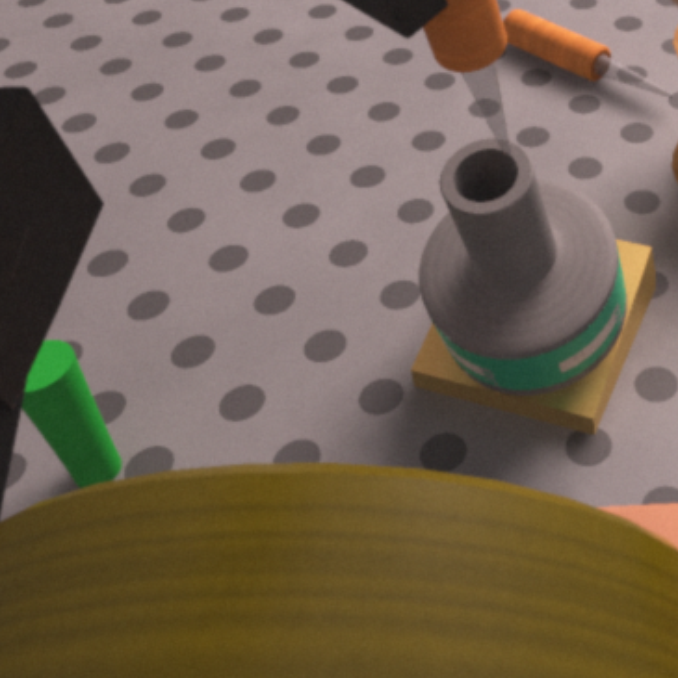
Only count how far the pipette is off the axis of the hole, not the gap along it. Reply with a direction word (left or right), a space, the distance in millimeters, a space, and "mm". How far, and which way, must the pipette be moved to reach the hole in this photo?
left 6 mm
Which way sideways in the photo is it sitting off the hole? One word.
right
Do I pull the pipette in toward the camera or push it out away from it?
Push it out away from the camera, 4 mm.
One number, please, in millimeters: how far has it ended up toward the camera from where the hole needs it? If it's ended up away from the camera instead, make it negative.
+4 mm
